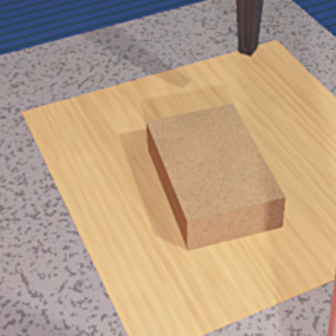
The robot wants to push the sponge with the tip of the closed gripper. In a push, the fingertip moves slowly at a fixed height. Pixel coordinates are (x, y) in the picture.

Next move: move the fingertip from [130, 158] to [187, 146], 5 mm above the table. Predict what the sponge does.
It slides, and turns clockwise by about 25° (seen from above).
